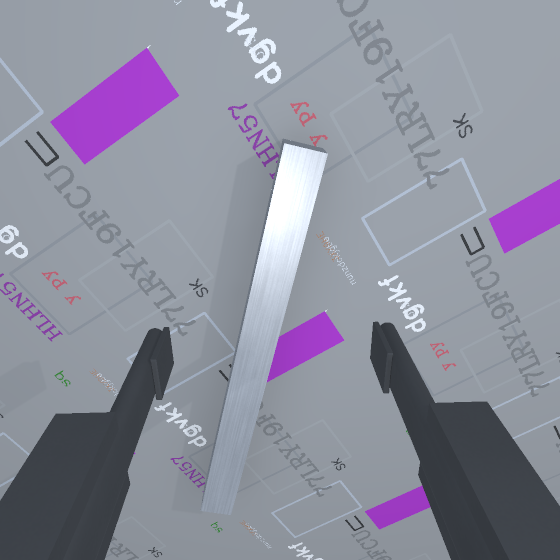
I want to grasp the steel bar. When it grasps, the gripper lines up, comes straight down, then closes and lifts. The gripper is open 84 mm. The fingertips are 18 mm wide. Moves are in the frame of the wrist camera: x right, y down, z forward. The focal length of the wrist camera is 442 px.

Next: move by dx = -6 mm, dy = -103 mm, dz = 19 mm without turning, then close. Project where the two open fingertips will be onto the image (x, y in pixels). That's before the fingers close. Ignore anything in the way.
[169, 115] and [350, 113]

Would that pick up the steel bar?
No
